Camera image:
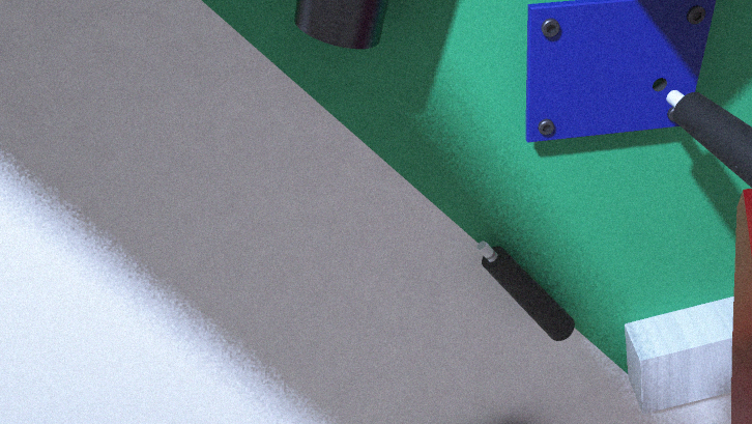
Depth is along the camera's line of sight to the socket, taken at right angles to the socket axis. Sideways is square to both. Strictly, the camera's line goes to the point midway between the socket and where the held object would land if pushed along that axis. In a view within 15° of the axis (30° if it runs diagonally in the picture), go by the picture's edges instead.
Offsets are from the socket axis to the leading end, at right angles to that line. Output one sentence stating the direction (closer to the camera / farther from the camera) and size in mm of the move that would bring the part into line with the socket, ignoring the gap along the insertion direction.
Move it 1 mm farther from the camera.
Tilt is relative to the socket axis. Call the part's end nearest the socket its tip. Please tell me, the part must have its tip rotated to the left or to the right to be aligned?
To the right.
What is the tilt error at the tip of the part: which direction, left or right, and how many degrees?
Left, 8.0°
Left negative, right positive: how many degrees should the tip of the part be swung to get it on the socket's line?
8.0°
